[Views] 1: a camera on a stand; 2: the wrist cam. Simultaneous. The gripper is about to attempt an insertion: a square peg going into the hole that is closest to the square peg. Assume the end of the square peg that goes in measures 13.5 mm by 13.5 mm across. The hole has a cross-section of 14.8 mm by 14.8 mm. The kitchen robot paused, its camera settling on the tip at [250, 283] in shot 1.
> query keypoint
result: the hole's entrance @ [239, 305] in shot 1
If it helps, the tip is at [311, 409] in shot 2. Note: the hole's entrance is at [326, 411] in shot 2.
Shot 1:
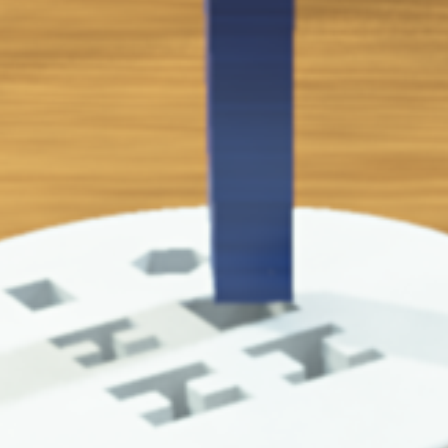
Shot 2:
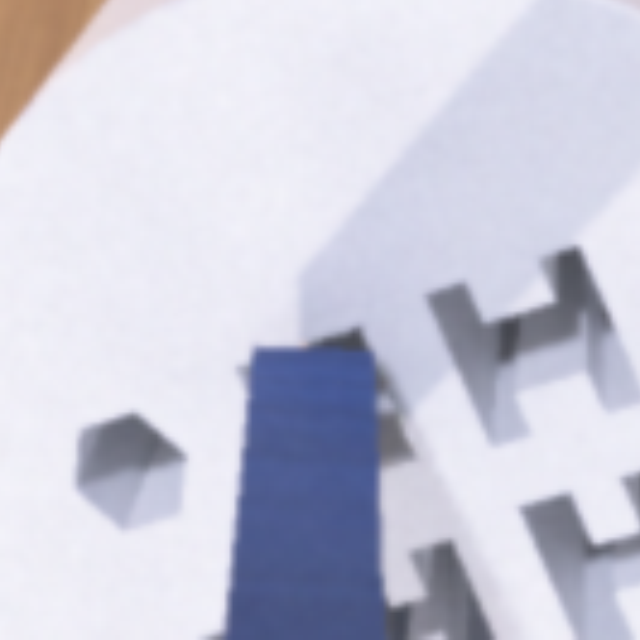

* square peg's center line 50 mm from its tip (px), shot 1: [248, 22]
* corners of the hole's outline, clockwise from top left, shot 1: [180, 302], [255, 282], [297, 308], [222, 329]
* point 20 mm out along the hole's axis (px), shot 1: [228, 199]
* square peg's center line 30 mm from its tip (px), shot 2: [305, 602]
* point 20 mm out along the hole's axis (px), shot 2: [295, 539]
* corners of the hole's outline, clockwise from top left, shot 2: [241, 369], [359, 331], [413, 454], [293, 490]
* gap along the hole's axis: 4 mm
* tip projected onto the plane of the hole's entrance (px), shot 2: [316, 389]
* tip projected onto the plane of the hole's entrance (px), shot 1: [252, 301]

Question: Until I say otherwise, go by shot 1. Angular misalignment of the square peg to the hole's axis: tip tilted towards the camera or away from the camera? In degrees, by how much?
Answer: away, 8 deg

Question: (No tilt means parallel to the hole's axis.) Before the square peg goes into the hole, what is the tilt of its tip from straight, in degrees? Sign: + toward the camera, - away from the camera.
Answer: -8°

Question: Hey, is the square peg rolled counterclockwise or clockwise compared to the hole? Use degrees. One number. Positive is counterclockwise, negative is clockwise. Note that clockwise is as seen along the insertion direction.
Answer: -26

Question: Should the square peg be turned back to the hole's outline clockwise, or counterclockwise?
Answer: counterclockwise

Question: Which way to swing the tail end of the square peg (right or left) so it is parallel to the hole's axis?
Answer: left

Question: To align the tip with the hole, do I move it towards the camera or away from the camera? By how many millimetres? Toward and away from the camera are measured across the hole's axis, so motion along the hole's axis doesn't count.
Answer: towards, 1 mm
